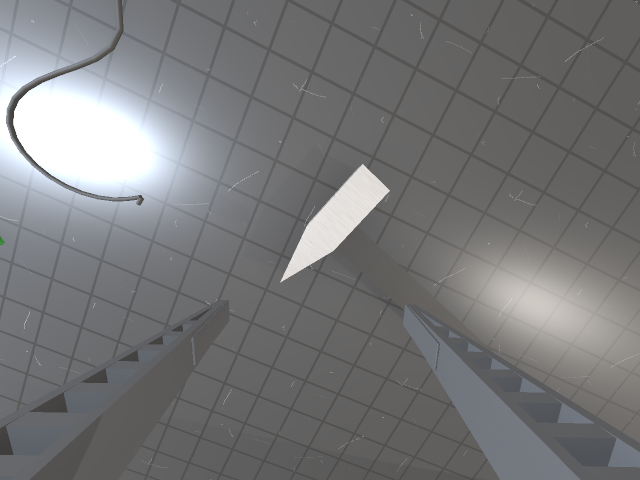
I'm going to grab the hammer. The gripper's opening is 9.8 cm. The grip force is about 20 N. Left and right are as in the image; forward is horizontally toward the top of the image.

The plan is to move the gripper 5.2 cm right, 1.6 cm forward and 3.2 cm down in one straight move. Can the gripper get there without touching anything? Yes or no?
Yes
